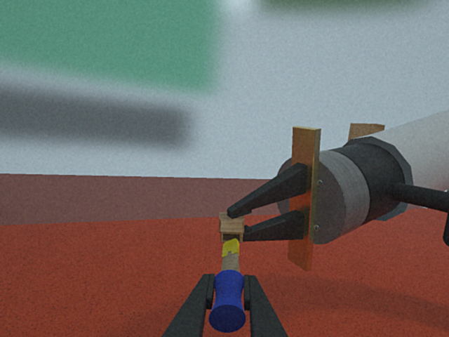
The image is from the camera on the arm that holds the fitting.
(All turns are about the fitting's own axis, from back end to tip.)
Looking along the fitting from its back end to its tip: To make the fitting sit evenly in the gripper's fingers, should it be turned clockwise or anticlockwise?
clockwise
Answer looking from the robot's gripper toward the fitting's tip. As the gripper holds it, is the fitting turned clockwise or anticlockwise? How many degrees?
anticlockwise, 24.3°
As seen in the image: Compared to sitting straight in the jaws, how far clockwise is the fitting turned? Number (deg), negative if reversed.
-24.3
